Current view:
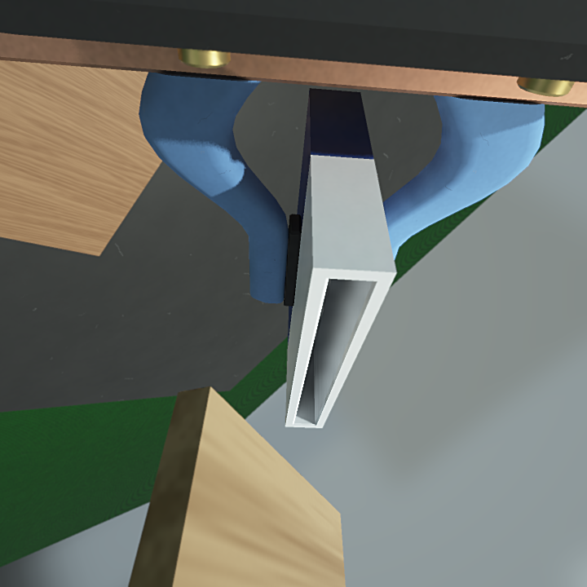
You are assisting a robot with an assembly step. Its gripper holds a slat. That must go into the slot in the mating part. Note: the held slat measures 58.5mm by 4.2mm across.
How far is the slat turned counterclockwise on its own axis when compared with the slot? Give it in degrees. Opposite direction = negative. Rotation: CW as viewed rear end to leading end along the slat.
+23
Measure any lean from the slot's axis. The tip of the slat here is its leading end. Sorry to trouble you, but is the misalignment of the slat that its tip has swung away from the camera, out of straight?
Yes
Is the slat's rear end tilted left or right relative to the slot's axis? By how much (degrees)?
right, 1°
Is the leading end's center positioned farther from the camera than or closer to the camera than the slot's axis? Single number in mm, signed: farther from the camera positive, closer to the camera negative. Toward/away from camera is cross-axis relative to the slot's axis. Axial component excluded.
+2.2
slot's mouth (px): x=319, y=379
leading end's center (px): x=285, y=471
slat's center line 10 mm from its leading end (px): x=283, y=543
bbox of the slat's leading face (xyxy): [178, 384, 340, 513]
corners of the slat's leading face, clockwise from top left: x=178, y=390, x=210, y=384, x=340, y=512, x=322, y=513
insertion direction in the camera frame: [0.02, -0.81, 0.59]
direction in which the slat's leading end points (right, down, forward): [0.01, -0.72, 0.70]
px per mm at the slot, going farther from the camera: 2.1
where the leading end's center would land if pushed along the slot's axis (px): x=287, y=383
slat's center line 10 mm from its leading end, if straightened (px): x=283, y=544
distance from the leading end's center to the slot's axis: 6.4 mm
